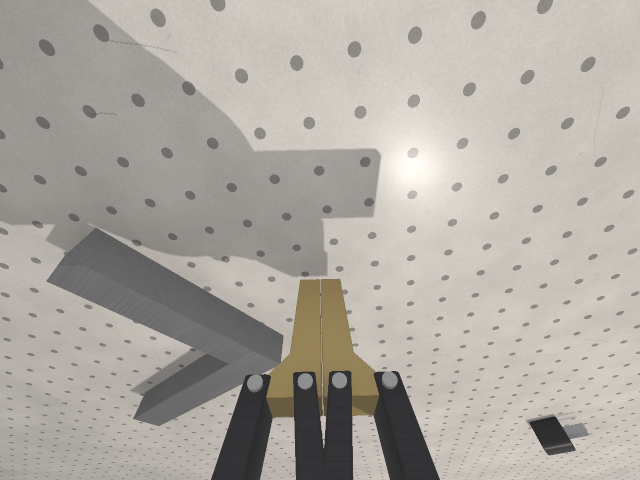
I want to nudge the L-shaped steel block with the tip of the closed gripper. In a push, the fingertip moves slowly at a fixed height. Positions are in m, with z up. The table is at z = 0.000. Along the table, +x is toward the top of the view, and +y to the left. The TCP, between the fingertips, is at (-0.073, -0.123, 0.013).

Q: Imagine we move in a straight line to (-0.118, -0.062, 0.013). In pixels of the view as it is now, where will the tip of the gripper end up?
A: (210, 346)

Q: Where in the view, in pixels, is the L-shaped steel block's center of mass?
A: (192, 355)

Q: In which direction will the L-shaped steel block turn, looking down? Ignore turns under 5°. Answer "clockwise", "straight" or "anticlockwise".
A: straight

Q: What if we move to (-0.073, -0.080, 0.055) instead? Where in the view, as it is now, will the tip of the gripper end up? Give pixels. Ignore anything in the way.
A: (192, 389)

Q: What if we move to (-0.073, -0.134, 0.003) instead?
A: (342, 275)

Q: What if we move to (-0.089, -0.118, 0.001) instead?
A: (310, 293)
